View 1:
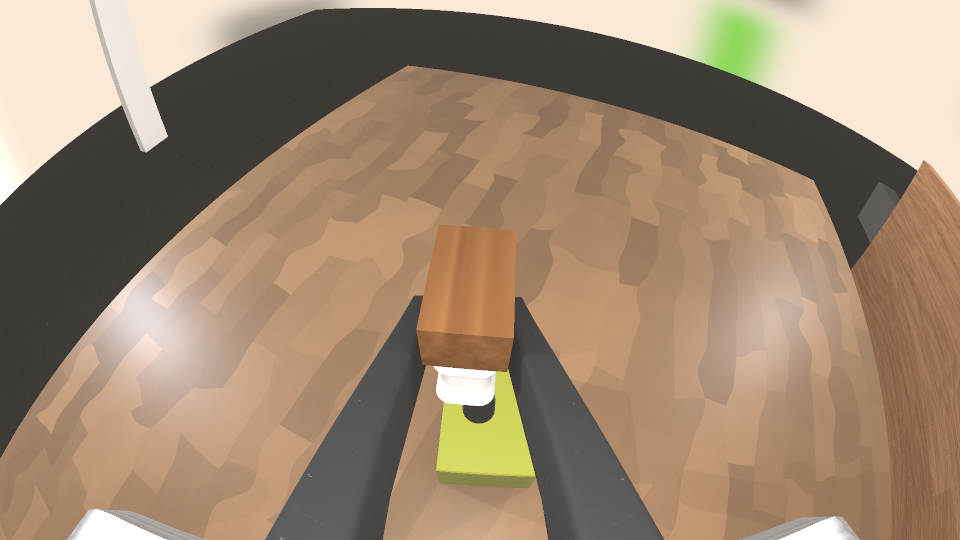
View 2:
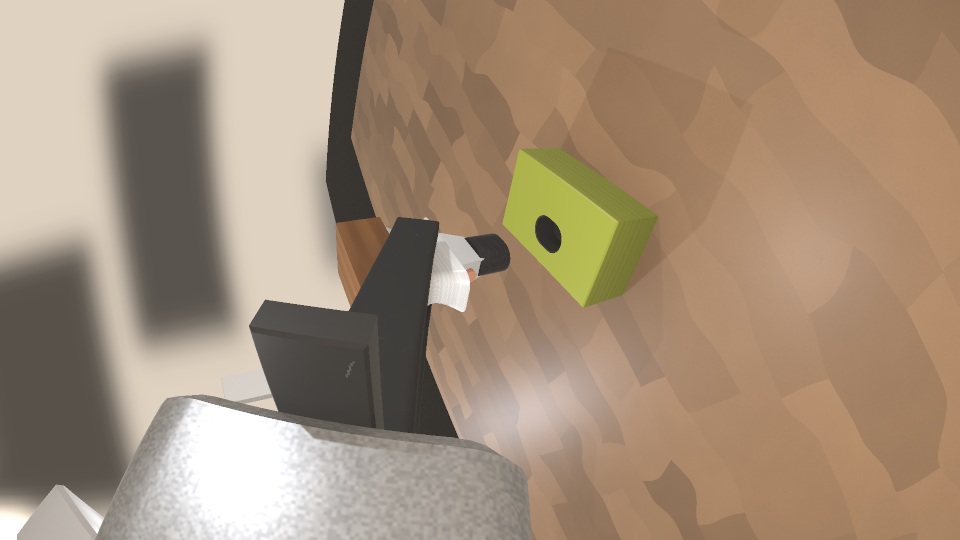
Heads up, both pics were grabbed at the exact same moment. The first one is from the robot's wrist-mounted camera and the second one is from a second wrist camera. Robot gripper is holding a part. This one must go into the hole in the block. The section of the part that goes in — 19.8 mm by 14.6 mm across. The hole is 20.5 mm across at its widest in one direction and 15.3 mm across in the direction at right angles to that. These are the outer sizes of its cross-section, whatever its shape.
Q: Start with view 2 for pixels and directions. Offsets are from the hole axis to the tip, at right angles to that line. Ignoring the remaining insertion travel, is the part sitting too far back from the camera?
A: Yes.

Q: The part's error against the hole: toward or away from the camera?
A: Away

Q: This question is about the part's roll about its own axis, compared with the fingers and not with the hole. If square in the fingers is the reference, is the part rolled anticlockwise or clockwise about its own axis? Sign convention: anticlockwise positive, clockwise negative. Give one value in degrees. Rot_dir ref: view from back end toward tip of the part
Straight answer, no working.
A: -4.7
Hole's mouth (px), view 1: (479, 404)
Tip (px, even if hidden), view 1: (469, 380)
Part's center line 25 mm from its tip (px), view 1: (469, 351)
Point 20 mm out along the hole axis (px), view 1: (480, 387)
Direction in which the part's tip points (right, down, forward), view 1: [-0.03, 0.67, 0.74]
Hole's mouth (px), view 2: (547, 234)
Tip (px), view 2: (499, 251)
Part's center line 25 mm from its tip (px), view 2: (450, 260)
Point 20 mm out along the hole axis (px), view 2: (514, 239)
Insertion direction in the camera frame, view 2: [0.87, -0.17, 0.47]
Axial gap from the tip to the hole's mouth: 27.6 mm
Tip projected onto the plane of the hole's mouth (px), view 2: (545, 243)
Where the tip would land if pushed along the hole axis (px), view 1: (468, 404)
